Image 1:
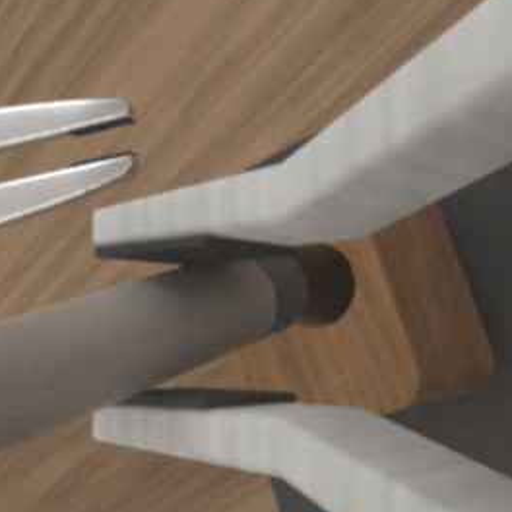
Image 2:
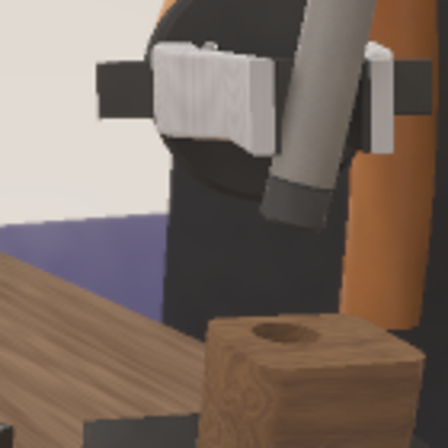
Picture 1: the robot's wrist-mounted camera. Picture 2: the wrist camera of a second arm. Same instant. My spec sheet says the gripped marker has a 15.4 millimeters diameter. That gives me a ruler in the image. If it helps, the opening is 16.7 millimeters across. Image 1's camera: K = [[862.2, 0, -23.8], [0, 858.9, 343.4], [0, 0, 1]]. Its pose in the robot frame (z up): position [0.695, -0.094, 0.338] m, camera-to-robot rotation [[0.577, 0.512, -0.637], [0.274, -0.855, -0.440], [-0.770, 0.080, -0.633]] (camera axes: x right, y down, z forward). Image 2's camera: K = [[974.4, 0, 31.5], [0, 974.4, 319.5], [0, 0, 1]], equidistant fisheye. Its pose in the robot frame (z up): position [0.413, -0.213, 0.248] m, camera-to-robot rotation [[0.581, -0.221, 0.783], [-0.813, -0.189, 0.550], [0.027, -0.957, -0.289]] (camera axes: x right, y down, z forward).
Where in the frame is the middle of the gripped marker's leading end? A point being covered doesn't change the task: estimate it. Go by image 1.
(267, 287)
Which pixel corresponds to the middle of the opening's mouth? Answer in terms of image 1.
(313, 285)
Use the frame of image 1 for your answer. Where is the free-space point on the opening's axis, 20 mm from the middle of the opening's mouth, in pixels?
(254, 289)
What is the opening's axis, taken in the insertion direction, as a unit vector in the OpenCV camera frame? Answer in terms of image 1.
[0.77, -0.08, 0.63]
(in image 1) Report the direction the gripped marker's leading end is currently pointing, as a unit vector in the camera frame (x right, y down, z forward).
[0.75, -0.24, 0.62]
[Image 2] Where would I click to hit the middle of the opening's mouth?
(286, 333)
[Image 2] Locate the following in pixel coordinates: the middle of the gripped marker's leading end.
(291, 223)
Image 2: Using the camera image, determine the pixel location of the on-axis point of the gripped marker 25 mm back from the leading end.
(316, 119)
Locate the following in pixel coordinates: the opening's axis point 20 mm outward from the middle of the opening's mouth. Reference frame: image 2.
(294, 249)
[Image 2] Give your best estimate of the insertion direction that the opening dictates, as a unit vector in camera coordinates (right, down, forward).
[-0.03, 0.96, 0.29]
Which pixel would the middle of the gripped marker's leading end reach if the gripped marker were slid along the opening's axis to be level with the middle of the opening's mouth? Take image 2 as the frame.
(281, 325)
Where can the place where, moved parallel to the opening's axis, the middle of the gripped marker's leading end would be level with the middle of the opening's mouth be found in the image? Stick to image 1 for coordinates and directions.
(341, 282)
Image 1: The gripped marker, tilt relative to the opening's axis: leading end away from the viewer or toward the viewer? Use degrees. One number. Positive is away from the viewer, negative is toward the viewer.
0
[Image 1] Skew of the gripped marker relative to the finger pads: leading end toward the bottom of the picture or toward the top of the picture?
Up
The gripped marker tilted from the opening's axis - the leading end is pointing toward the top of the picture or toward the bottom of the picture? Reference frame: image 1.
Up
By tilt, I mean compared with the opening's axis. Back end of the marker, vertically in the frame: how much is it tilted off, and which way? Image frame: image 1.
9°, down
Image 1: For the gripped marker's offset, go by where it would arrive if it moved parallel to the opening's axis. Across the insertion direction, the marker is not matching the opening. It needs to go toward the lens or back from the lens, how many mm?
Back from the lens, 5.8 mm.
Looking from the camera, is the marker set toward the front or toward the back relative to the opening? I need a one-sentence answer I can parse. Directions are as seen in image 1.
It is set toward the front.
